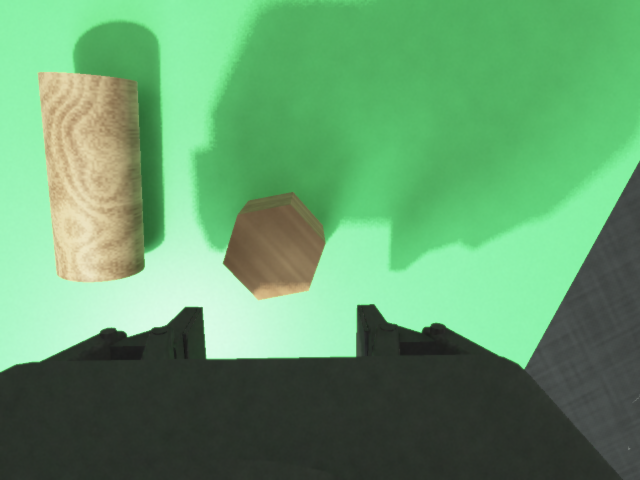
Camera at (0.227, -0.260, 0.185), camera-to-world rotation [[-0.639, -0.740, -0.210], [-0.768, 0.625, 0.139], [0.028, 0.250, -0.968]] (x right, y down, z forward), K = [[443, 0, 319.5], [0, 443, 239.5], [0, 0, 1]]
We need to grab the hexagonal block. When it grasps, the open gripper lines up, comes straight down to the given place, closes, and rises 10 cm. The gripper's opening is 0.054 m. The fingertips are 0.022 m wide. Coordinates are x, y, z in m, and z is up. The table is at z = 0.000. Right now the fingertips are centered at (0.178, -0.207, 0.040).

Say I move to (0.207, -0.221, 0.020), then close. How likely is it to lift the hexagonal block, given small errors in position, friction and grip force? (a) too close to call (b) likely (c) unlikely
b

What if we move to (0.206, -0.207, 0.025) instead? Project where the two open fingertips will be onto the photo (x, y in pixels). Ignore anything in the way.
(162, 265) and (306, 263)

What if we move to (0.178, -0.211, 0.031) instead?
(219, 316) and (363, 314)

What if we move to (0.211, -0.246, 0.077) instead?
(194, 214) and (411, 212)

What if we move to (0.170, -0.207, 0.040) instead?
(220, 350) and (370, 348)

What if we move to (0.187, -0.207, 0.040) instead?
(187, 317) and (340, 315)

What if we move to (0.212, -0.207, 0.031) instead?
(144, 257) and (294, 255)

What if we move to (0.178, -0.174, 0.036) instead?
(143, 382) and (287, 379)

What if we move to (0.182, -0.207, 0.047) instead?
(191, 335) and (351, 333)
